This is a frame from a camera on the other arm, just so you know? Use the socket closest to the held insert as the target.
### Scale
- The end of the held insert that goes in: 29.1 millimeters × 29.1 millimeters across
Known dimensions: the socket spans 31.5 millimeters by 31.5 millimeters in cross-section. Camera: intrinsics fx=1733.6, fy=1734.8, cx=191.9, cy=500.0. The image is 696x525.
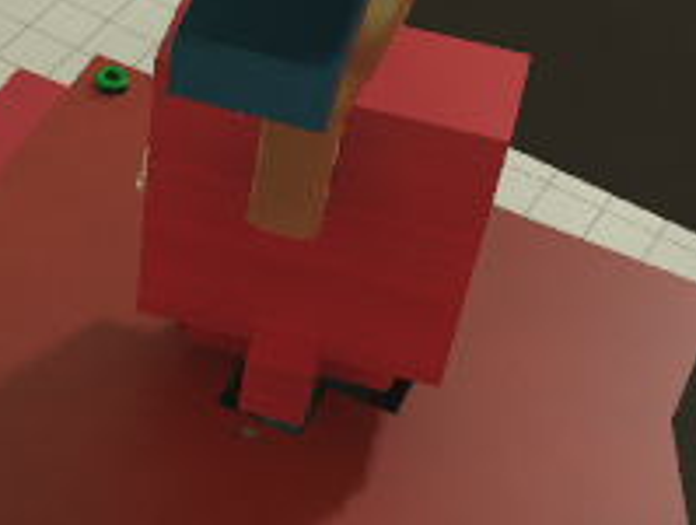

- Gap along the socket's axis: 1.5 mm
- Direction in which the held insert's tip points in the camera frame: [-0.08, 0.60, 0.79]
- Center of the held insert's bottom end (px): (293, 345)

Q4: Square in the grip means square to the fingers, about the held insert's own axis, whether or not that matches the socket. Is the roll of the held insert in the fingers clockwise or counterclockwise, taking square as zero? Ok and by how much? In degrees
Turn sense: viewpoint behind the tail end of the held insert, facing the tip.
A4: 0°

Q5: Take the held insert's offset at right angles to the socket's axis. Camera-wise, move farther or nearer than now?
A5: Farther

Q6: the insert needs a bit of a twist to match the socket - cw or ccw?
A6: cw

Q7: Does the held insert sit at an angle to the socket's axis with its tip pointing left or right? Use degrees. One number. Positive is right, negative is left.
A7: 1

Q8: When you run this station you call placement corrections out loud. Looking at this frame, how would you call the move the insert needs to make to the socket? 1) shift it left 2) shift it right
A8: 2

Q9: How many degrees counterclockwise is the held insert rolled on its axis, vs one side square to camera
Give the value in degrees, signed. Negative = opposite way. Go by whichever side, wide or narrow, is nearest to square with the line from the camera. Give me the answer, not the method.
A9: -6
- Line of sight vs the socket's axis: 44°
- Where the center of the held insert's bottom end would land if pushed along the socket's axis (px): (291, 352)
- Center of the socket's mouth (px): (303, 342)
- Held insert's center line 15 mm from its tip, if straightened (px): (310, 267)

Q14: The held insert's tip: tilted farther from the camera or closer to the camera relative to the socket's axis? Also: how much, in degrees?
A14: Farther, 1°
